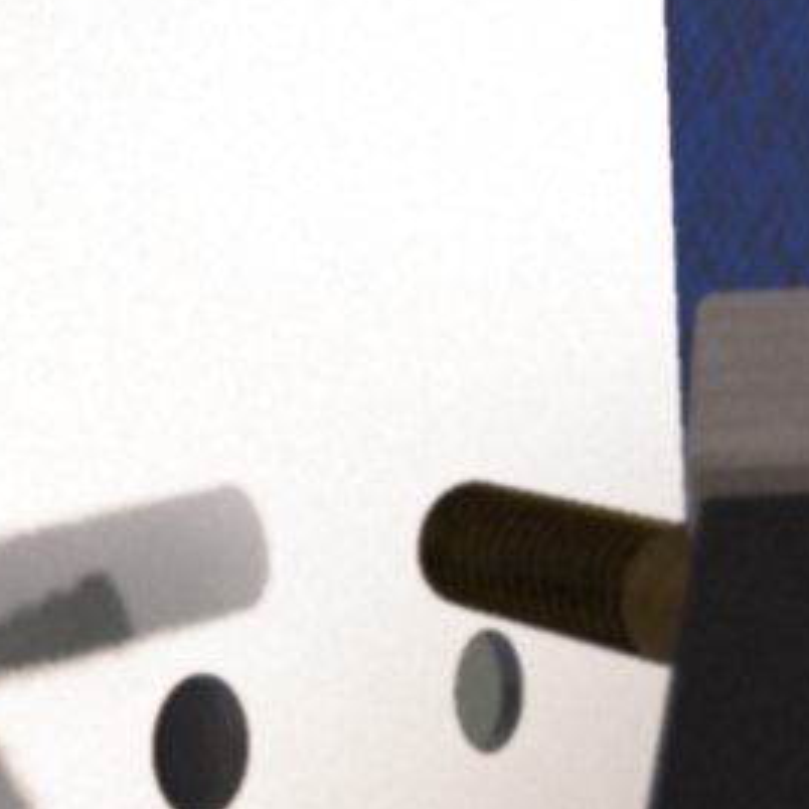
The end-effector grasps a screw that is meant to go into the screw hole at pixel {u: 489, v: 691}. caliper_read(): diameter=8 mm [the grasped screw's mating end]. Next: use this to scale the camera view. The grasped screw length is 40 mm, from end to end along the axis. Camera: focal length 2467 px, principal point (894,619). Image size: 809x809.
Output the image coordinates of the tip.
(468,543)
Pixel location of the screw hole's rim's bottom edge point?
(490,754)
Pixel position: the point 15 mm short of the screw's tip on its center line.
(625,582)
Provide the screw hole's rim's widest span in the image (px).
127 px
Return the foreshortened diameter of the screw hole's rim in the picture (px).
71 px
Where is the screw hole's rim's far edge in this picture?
(524,689)
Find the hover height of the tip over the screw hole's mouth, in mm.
11 mm
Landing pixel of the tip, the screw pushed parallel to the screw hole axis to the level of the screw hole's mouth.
(320,546)
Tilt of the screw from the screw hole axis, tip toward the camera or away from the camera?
Away
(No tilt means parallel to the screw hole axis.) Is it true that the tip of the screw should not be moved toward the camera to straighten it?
No
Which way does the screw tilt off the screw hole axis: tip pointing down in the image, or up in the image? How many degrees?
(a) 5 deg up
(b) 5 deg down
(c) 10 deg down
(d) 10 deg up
d
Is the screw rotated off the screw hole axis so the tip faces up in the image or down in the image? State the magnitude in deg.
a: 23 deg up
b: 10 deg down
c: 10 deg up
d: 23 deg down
c
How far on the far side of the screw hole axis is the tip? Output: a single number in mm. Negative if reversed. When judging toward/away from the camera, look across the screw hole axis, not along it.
-18
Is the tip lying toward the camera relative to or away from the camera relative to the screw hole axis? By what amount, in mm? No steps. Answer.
Toward, 18 mm
